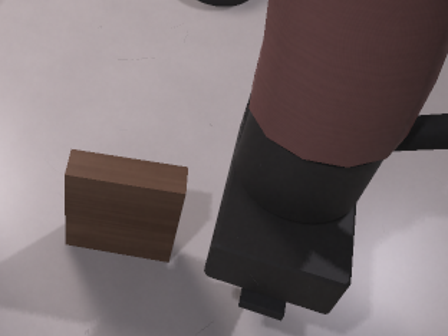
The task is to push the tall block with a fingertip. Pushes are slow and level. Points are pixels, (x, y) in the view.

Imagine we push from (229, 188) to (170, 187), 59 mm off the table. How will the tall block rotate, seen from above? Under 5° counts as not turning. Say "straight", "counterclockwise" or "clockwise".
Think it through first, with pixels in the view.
In the view, it goes mostly left.
The center of mass is at (122, 208). Projected to the push's height, it's at (125, 185).
The push's line passes through the center of mass.
Pushing left, through the center of mass, slides it with almost no turn.
Answer: straight
